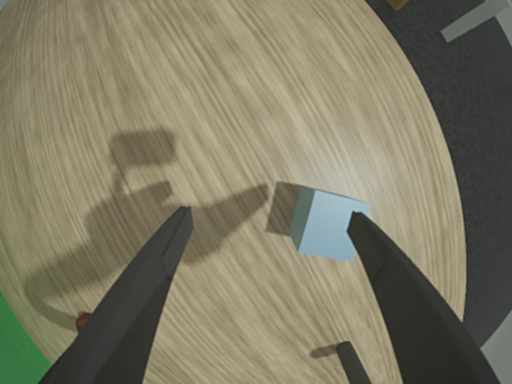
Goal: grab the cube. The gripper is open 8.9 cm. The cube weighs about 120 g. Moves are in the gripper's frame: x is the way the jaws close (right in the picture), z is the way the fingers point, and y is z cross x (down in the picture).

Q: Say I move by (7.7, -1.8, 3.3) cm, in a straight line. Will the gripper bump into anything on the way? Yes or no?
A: No

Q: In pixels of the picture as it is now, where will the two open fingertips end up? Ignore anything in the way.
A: (319, 170) and (419, 178)
